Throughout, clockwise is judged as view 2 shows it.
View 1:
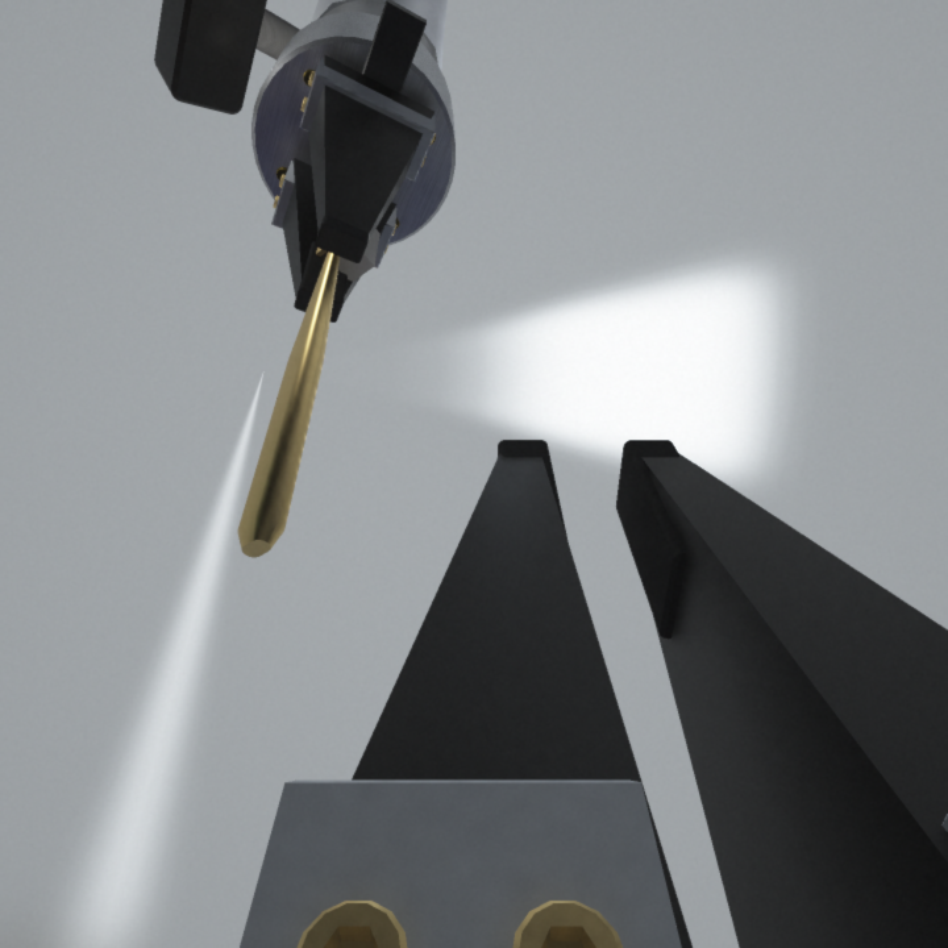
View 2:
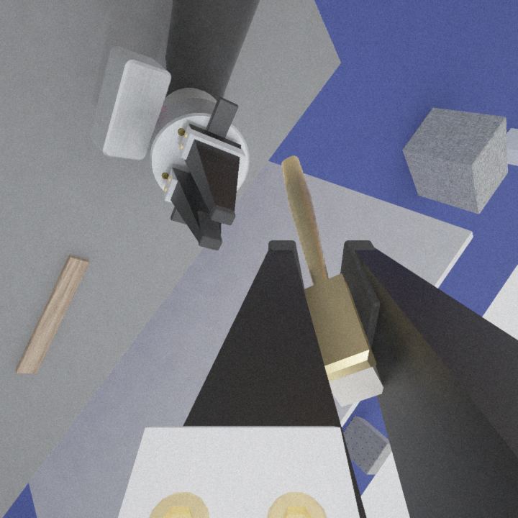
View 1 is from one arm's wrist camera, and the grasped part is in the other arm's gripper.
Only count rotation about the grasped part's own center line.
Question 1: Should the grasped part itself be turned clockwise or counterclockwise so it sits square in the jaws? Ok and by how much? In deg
28 degrees clockwise
